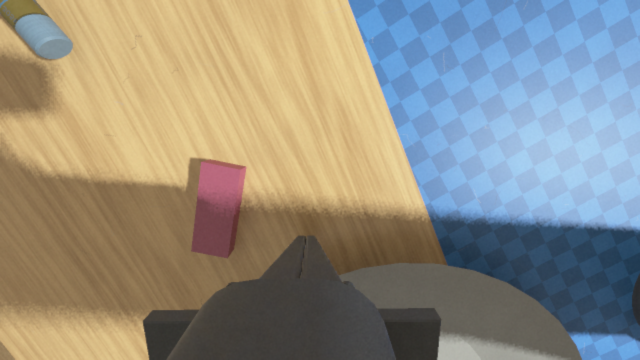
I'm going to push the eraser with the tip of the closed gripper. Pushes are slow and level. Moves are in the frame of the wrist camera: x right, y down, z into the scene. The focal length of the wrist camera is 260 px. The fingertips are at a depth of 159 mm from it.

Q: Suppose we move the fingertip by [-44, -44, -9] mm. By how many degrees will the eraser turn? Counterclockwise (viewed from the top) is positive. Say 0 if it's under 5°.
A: 24

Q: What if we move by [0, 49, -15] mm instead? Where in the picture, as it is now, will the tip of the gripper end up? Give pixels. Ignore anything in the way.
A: [305, 334]

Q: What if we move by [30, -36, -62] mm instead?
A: [379, 182]
